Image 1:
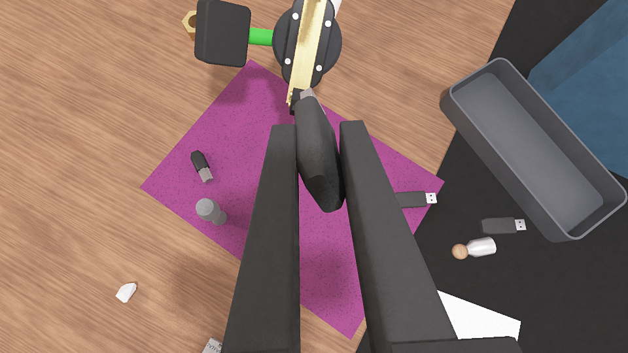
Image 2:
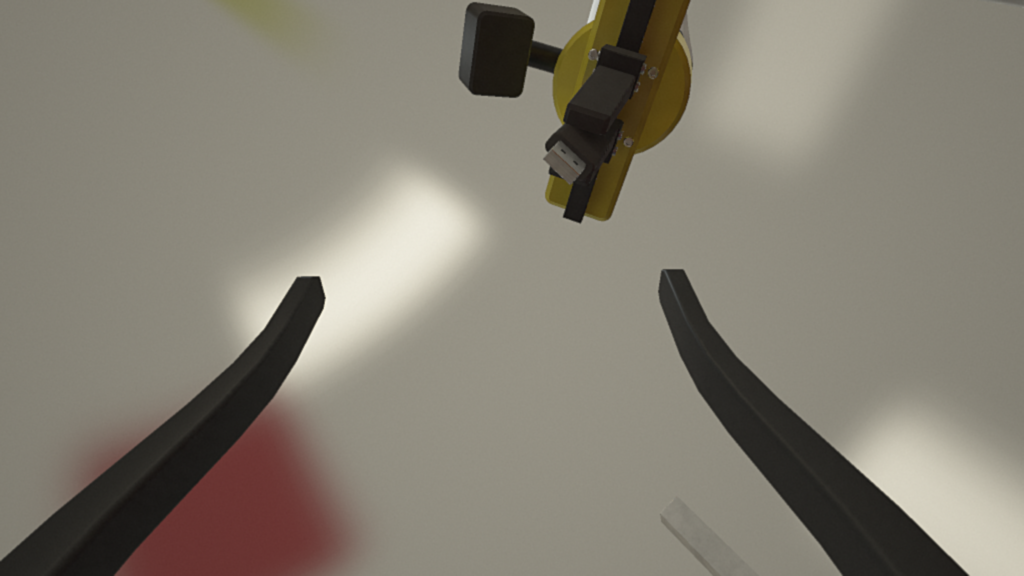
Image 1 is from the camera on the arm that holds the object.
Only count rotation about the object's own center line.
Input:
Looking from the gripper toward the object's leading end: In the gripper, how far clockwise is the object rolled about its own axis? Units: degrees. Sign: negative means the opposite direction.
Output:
-24.8
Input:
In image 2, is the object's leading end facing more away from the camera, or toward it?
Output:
Toward
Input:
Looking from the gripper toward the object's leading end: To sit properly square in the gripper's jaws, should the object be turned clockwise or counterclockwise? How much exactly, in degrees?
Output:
24.8 degrees clockwise
